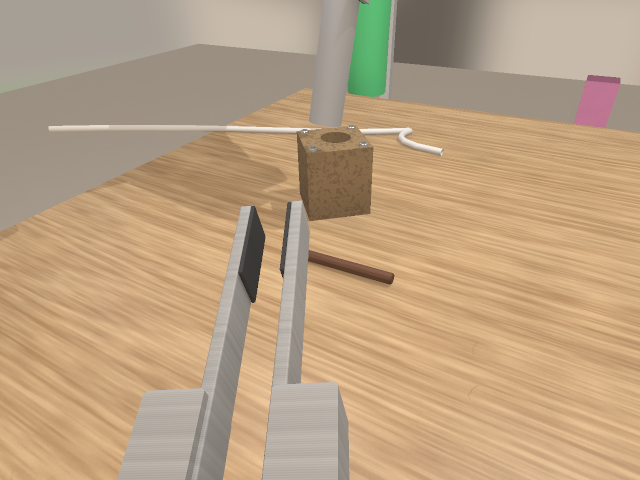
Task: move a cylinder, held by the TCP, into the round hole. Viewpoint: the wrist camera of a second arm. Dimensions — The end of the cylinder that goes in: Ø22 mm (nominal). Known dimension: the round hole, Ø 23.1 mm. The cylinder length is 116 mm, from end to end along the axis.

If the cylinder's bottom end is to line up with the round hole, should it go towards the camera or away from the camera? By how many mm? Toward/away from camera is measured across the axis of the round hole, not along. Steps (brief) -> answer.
Lower end at x=325, y=123, round hole at x=335, y=137
Gap along the axis ≈ 22.3 mm
Pushed straight in, it lands at x=325, y=154
Its miss has a component of 16.9 px towards the camera
Scale that way ≈ 0.52 px/mm
Offset = 16.9 / 0.52 = 32.5 mm
Final answer: Away, 32.5 mm

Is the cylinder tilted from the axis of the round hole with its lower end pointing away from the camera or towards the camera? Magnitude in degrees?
Towards, 8°

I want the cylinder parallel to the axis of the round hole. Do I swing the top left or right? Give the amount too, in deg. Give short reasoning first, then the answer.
Lower end at x=325, y=123
50 mm back along its center line: x=336, y=42
If it were straight, that would be at x=323, y=42
The difference has a component of 12.2 px right
At about 1.63 px/mm, that's 12.2 / 1.63 = 7.5 mm
Its top leans asin(7.5 / 50) = 9° that way, so its lower end points left
Final answer: Left, 9°

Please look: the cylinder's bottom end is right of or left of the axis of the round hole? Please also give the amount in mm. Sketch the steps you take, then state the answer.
Lower end at x=325, y=123, round hole at x=335, y=137
Gap along the axis ≈ 22.3 mm
Pushed straight in, it lands at x=325, y=154
Its miss has a component of 10.2 px left
Scale that way ≈ 1.37 px/mm
Offset = 10.2 / 1.37 = 7.4 mm
Final answer: Left, 7.4 mm

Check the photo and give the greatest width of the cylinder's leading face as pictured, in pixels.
33 px

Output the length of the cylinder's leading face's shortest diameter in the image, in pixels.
6 px

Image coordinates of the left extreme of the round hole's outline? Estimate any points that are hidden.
x=320, y=137

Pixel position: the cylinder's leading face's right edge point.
x=341, y=125

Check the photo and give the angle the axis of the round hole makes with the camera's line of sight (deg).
69°

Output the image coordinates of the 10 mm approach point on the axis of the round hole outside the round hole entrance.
x=335, y=124

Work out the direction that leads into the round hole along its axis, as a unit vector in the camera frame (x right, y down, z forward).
[0.02, 0.83, 0.55]

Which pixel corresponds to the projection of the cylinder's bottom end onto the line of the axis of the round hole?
x=335, y=108

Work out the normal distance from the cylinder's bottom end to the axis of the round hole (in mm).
33.5 mm
